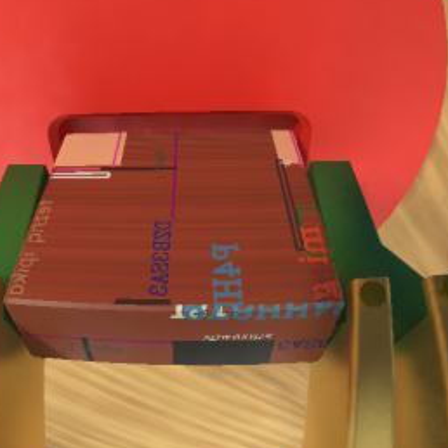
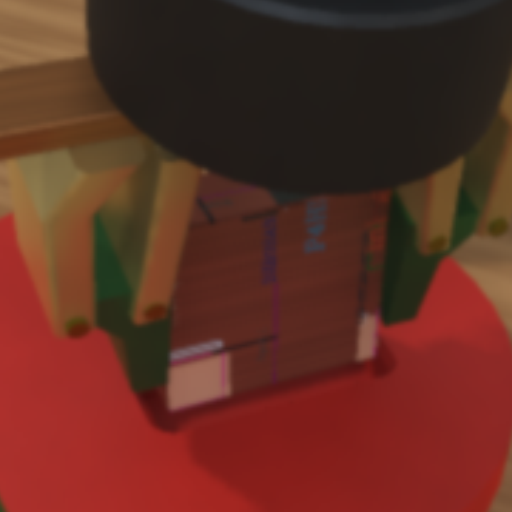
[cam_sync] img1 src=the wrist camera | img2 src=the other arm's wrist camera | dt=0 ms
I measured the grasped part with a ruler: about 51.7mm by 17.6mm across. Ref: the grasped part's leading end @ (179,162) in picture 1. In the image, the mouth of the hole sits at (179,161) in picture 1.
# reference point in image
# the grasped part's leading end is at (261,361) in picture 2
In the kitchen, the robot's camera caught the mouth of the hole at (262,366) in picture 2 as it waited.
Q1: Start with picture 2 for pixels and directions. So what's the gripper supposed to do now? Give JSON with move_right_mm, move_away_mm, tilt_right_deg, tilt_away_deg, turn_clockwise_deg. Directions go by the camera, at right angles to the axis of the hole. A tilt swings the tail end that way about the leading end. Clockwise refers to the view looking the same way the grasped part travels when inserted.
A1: {"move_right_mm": 0.2, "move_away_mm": -0.7, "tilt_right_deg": 0, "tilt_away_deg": 0, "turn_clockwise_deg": 0}

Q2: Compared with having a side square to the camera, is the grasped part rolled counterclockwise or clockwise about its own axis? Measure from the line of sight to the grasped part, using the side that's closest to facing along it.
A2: Counterclockwise
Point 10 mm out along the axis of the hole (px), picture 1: (178,188)
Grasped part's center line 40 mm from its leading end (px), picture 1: (174,302)
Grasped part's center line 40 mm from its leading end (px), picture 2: (262,216)
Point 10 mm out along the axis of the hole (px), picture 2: (262,333)
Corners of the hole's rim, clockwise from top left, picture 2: (129,366), (351,310), (393,367), (162,430)
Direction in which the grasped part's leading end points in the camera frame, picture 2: [-0.05, 0.70, 0.71]
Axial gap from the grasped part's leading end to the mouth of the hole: 1 mm
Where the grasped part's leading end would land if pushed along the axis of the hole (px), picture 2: (261,364)
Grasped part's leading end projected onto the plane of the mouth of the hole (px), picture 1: (179,159)
